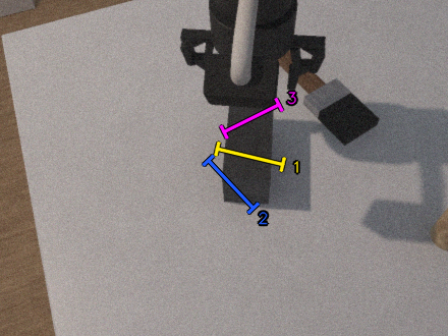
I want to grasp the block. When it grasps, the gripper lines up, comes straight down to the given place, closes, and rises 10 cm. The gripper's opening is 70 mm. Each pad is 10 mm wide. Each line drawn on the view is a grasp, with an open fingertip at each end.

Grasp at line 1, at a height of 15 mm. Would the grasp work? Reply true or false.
true
